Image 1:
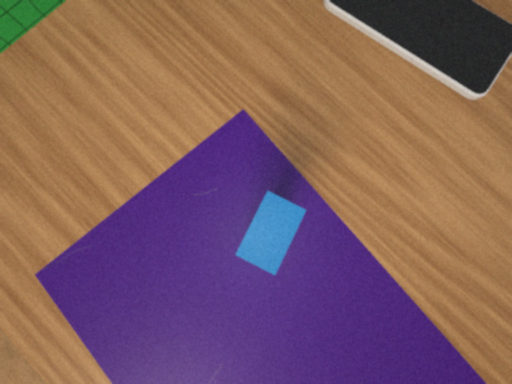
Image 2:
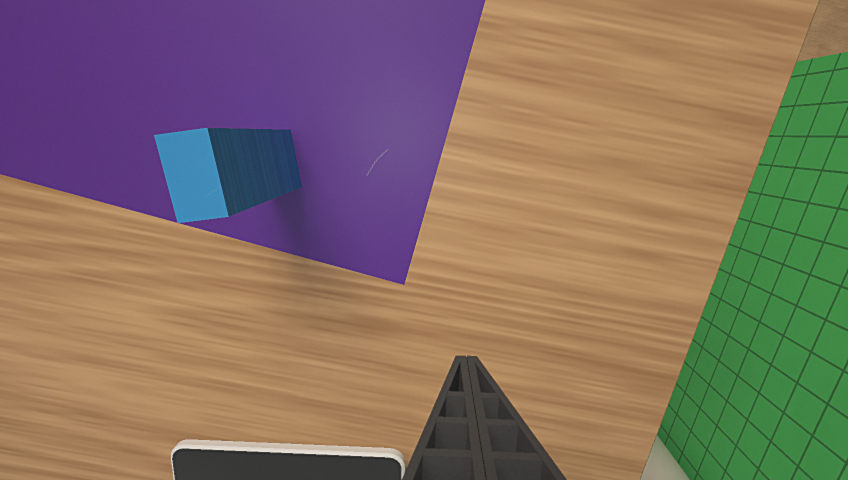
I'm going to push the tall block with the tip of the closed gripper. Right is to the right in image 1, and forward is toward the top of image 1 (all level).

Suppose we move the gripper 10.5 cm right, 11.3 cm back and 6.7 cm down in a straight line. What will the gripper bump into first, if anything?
Nothing
